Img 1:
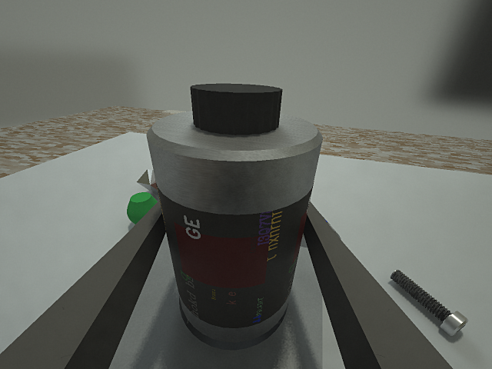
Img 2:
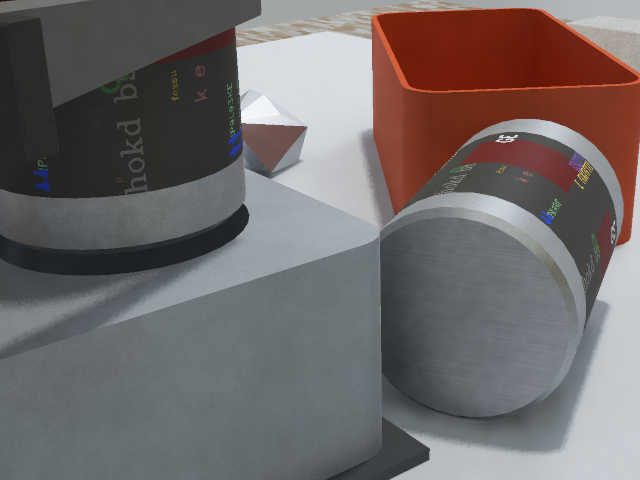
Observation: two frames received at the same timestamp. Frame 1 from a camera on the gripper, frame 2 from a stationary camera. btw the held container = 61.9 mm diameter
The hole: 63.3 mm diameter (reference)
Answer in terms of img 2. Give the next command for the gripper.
It's lined up and straight, so slide it straight in.
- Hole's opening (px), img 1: [234, 287]
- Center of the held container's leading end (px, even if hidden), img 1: [235, 283]
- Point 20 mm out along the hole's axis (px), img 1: [234, 264]
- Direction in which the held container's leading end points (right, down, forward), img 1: [-0.03, 0.87, 0.49]
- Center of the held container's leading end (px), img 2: [121, 208]
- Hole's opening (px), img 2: [122, 223]
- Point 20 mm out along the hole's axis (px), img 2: [113, 145]
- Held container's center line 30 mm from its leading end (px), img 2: [106, 89]
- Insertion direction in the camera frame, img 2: [0.03, 0.93, 0.38]
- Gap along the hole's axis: 4.0 mm
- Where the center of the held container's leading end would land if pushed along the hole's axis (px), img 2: [123, 223]
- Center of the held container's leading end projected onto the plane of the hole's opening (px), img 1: [235, 288]

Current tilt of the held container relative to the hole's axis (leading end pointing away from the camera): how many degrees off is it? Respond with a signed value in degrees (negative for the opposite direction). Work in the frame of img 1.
0
